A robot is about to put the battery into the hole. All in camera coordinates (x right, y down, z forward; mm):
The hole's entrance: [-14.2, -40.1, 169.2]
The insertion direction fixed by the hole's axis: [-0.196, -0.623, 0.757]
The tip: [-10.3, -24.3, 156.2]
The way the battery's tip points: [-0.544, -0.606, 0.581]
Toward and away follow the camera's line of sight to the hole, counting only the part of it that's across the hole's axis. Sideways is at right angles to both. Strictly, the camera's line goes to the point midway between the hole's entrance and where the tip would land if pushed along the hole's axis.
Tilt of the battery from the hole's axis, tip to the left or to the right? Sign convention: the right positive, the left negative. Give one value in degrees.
-20
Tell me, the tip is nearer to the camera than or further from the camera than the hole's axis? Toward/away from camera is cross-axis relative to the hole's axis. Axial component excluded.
further
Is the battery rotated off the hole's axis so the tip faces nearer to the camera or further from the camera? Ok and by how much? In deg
11° nearer
